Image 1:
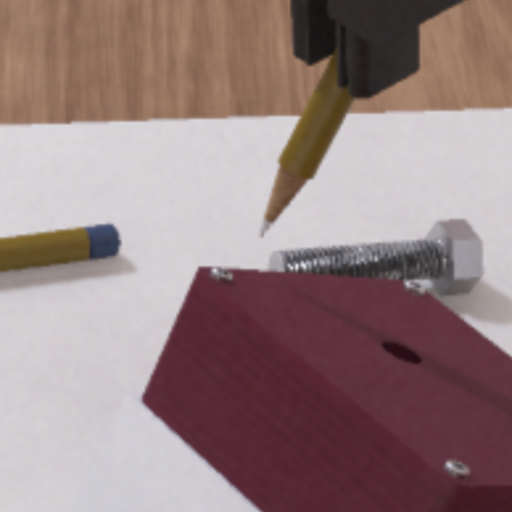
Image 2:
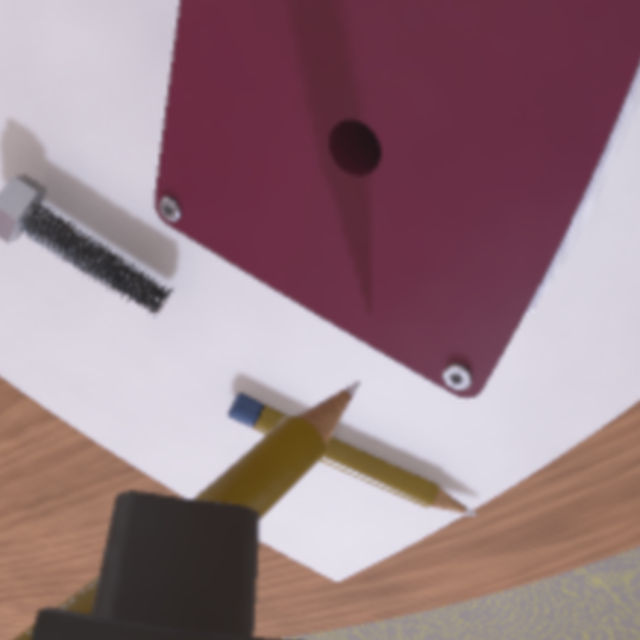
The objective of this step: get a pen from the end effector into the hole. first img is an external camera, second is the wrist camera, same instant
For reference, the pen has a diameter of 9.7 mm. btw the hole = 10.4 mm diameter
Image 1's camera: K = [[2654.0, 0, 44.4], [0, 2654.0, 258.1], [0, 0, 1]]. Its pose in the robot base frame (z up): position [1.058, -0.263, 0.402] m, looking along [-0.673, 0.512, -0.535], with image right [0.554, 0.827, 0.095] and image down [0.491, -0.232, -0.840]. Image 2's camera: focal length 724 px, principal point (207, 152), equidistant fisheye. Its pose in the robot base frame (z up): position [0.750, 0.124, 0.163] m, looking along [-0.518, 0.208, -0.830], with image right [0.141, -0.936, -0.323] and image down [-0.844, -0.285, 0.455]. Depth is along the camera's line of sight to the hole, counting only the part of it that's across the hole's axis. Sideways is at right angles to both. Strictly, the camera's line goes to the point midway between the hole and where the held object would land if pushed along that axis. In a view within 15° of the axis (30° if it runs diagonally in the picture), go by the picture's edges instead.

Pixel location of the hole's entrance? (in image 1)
(401, 352)
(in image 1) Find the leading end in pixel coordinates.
(260, 237)
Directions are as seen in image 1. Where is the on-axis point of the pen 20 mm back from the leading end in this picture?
(297, 166)
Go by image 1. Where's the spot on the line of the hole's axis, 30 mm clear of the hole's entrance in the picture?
(453, 242)
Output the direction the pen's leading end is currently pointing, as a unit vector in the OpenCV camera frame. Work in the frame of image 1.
[-0.42, 0.85, 0.33]
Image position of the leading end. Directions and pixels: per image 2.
(358, 382)
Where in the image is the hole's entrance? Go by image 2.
(354, 148)
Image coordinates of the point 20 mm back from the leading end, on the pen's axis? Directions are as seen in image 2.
(299, 441)
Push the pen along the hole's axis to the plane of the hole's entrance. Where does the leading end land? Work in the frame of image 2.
(376, 360)
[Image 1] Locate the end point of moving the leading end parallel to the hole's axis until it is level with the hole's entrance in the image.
(247, 265)
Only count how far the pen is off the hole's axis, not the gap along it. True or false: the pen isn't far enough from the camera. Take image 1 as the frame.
False
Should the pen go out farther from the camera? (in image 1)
No
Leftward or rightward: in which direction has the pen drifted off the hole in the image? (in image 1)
Leftward
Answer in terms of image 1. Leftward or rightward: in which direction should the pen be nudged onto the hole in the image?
Rightward
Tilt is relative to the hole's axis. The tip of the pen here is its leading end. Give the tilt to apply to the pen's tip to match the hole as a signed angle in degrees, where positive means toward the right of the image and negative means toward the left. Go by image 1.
+4°
